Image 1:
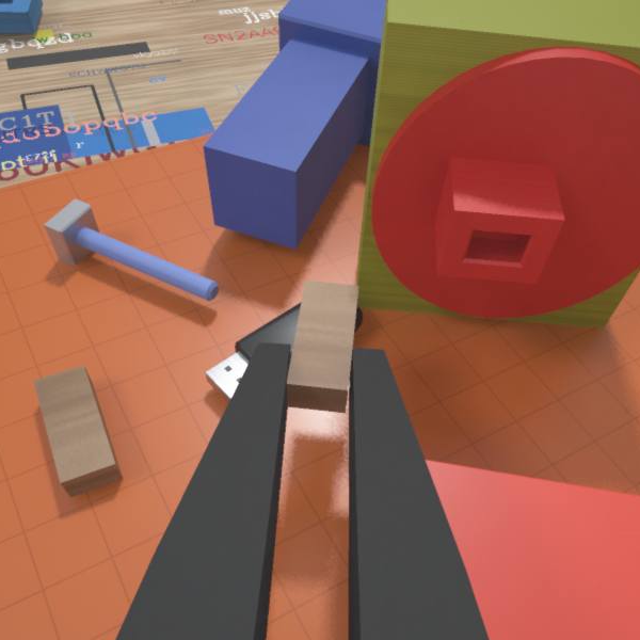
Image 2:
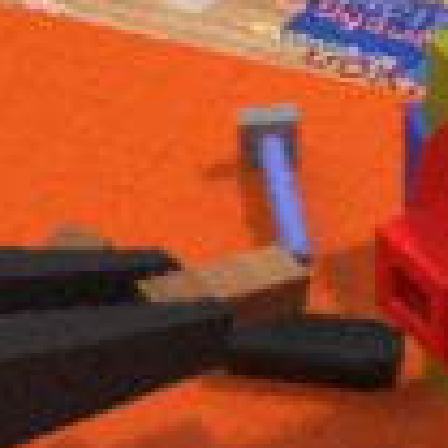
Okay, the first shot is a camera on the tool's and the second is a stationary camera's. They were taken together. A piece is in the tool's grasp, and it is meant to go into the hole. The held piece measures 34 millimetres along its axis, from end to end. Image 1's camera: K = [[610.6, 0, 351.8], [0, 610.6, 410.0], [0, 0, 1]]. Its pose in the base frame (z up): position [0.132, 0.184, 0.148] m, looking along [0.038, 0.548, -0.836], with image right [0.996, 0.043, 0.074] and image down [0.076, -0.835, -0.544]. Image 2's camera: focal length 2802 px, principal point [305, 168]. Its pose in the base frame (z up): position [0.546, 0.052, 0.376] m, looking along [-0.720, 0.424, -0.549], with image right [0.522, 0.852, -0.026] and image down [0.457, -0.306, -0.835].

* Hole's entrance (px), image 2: [409, 297]
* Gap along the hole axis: 3.9 mm
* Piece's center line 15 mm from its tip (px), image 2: [230, 293]
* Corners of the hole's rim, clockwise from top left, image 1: [473, 232], [531, 237], [520, 265], [465, 260]

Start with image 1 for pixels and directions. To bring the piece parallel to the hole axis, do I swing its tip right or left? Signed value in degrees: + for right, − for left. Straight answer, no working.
-1
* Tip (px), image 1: [331, 295]
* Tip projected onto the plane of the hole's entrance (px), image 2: [309, 269]
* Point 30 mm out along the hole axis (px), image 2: [279, 347]
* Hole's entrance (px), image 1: [497, 249]
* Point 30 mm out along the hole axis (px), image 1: [510, 347]

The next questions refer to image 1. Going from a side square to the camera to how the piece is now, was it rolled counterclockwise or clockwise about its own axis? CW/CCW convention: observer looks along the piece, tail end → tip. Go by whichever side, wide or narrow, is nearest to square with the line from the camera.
Counterclockwise

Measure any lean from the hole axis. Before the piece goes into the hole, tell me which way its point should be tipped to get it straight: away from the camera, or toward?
Toward

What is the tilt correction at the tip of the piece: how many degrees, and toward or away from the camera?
4° toward the camera
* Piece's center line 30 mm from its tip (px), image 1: [318, 386]
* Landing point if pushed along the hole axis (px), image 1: [332, 284]
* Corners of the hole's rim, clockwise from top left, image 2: [390, 262], [428, 296], [428, 332], [390, 297]
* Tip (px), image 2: [293, 275]
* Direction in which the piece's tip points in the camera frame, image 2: [0.87, -0.23, 0.43]

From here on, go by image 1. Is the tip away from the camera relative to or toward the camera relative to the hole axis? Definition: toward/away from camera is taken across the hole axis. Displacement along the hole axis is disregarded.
Away
